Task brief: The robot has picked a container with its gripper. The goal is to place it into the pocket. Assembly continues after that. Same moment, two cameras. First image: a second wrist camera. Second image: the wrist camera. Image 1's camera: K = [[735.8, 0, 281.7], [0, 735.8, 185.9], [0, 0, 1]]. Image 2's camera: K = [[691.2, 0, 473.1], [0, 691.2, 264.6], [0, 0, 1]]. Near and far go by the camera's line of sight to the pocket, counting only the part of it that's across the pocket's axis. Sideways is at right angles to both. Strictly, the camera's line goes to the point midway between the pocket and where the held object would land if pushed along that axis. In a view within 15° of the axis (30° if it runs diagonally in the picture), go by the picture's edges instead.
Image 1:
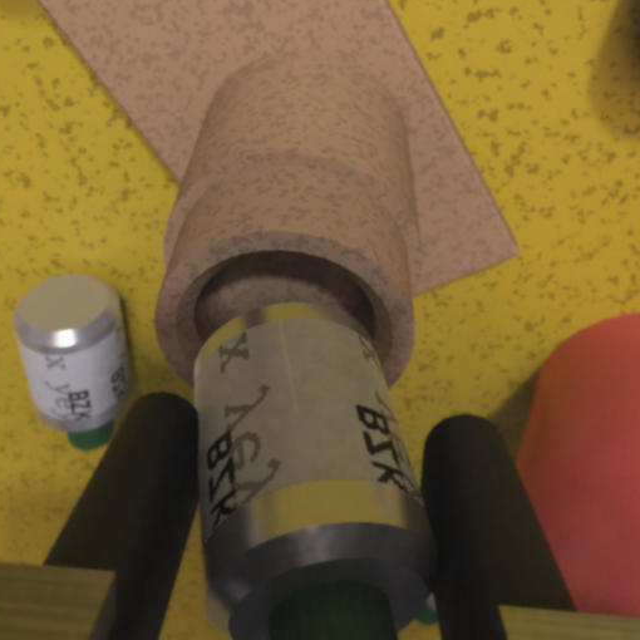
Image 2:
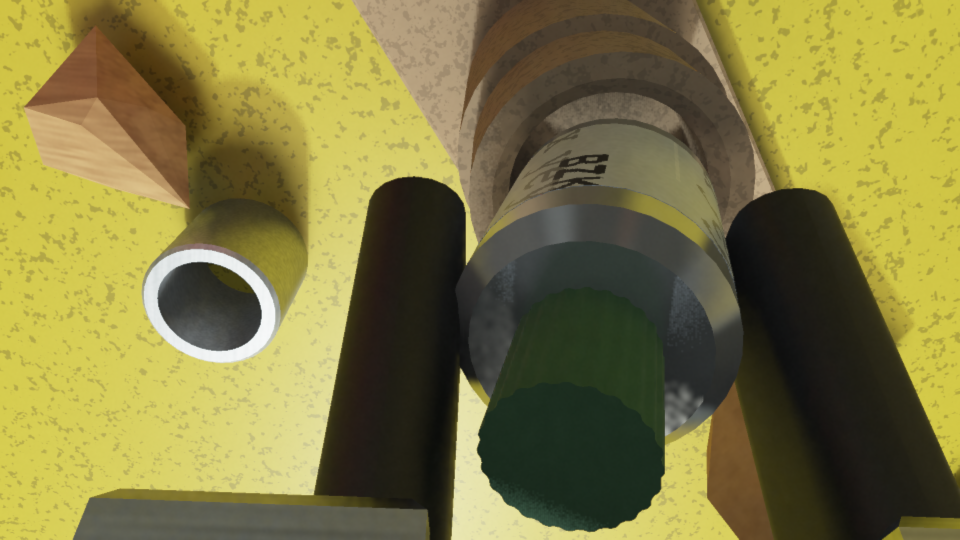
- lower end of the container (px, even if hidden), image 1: (283, 356)
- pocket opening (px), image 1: (283, 335)
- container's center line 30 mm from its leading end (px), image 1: (328, 607)
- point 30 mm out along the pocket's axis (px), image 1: (257, 563)
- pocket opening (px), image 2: (610, 197)
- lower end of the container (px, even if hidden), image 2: (612, 211)
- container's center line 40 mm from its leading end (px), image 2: (572, 434)
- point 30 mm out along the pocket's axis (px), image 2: (667, 337)
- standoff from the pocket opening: 3.9 mm
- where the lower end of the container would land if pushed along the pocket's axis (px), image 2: (607, 199)
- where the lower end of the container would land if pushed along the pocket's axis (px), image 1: (285, 334)
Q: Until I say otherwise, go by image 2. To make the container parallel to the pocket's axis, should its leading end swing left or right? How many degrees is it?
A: left, 10°
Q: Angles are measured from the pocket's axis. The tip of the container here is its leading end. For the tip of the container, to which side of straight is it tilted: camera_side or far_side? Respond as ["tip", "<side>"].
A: ["tip", "far_side"]
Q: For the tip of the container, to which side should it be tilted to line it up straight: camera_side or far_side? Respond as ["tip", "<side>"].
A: ["tip", "camera_side"]
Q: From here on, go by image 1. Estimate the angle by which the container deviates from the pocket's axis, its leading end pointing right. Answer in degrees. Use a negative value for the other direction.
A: -12
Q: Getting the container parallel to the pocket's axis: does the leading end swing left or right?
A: right
